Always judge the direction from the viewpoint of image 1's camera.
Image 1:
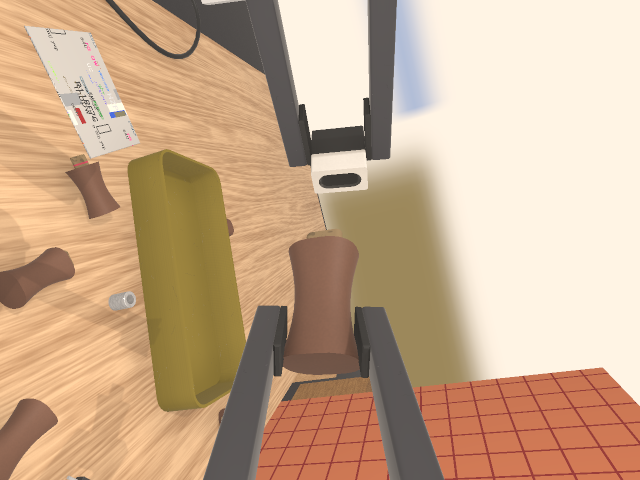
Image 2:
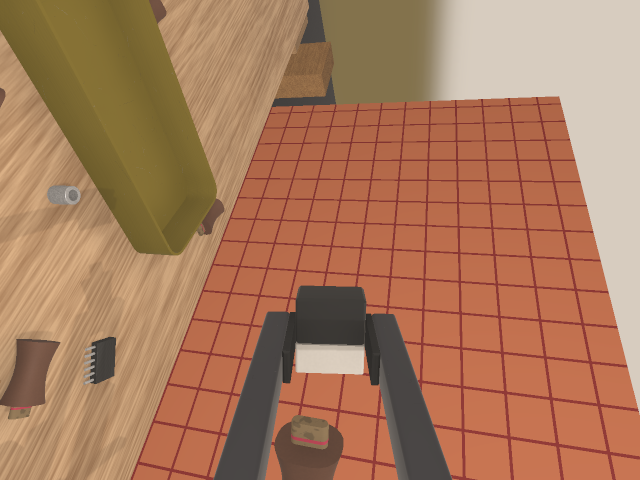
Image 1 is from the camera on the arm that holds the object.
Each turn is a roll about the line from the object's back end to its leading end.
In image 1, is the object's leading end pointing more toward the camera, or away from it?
Away
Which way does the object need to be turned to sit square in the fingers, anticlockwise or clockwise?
Clockwise
